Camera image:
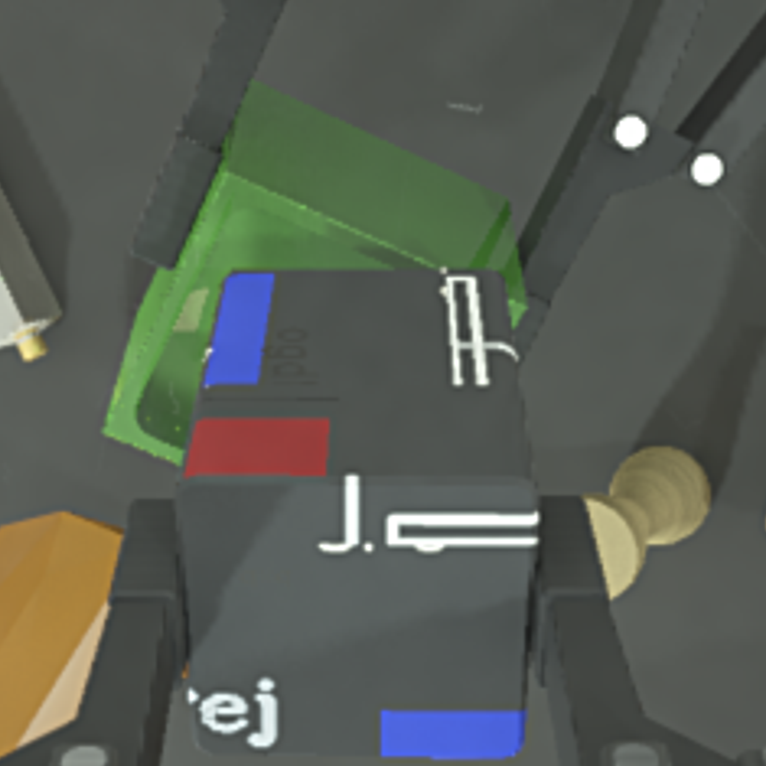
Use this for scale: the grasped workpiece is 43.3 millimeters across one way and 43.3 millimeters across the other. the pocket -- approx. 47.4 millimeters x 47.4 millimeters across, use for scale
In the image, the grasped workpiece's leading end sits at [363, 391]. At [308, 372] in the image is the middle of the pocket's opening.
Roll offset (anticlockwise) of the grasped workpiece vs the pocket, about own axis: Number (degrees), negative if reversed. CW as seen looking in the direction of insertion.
+26.2
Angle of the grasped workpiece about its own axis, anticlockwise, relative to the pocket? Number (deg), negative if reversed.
+26.2
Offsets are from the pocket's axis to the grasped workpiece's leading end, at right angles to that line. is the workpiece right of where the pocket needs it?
yes
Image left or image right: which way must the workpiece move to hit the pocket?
Image left
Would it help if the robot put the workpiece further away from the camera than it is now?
Yes
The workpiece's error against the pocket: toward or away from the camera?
Toward
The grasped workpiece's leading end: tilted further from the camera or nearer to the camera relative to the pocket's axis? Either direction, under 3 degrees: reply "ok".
ok
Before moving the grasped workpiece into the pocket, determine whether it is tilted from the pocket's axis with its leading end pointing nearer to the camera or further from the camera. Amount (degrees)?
further, 1.4 degrees
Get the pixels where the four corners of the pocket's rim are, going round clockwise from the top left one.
[236, 197], [501, 315], [373, 528], [125, 426]
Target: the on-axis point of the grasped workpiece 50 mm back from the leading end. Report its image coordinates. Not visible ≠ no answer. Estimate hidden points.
[358, 576]
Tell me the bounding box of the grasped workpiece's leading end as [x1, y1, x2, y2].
[226, 270, 501, 503]
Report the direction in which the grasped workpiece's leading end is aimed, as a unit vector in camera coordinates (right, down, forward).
[0.02, -0.49, 0.87]
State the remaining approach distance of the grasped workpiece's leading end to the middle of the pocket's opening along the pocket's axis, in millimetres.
15.0 mm
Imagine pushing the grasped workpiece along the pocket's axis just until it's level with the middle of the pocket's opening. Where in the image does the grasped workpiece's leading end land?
[364, 346]
